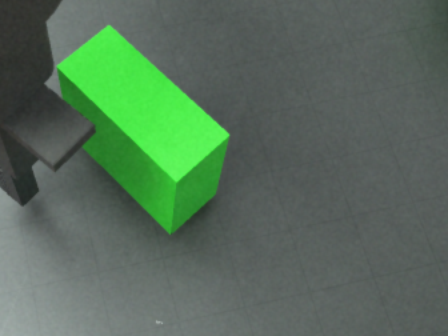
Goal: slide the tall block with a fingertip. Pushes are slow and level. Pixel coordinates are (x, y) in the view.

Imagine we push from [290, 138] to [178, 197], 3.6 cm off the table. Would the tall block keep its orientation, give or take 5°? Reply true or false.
false
